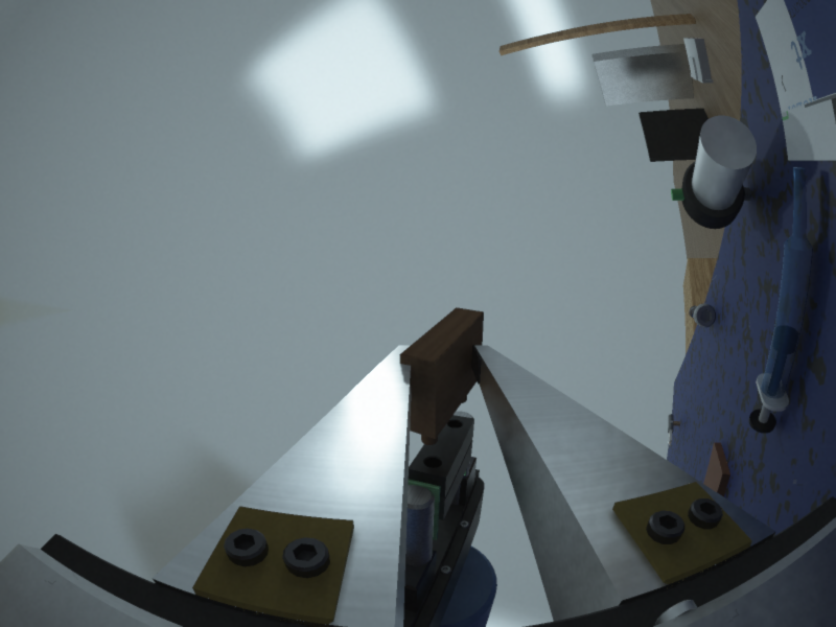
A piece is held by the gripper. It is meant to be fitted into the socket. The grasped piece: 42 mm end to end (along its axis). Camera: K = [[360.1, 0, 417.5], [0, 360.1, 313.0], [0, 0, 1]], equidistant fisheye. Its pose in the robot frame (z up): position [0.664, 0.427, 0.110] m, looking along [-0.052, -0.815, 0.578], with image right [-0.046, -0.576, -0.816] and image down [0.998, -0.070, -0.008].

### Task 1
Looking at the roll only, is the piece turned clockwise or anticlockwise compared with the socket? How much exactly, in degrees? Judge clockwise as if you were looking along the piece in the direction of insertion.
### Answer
8° clockwise

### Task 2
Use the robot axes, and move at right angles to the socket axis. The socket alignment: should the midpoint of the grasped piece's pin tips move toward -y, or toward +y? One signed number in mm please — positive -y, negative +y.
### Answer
-4.8

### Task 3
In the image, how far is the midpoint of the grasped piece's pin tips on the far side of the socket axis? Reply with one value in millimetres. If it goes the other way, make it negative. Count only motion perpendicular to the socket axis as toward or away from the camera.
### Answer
5.8

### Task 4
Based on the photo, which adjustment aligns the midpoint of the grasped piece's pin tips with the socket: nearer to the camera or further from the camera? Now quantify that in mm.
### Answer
5.8 mm nearer

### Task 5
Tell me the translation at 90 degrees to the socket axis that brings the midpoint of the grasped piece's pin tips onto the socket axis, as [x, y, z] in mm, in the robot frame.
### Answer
[1.7, 4.8, -2.9]

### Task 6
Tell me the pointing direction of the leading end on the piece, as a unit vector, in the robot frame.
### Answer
[0.91, -0.38, 0.18]

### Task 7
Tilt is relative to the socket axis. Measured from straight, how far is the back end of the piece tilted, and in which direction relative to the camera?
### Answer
8°, toward the camera

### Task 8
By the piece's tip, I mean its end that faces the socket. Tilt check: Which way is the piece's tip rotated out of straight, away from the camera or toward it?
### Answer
The tip is rotated 8° away from the camera.

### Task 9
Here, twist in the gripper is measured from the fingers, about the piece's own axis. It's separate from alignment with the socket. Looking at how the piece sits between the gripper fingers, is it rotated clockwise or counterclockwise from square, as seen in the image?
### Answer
Clockwise

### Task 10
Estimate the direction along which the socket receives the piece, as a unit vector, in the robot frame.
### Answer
[0.96, -0.26, 0.13]
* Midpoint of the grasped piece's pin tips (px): (445, 419)
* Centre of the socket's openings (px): (445, 441)
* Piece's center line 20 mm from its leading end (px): (446, 380)
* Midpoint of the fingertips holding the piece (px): (442, 355)
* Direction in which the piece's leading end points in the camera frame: [0.03, 0.93, 0.37]
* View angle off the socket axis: 56°
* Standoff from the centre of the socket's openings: 7.5 mm
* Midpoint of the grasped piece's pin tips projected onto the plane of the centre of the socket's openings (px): (445, 433)
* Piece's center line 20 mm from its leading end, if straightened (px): (447, 376)
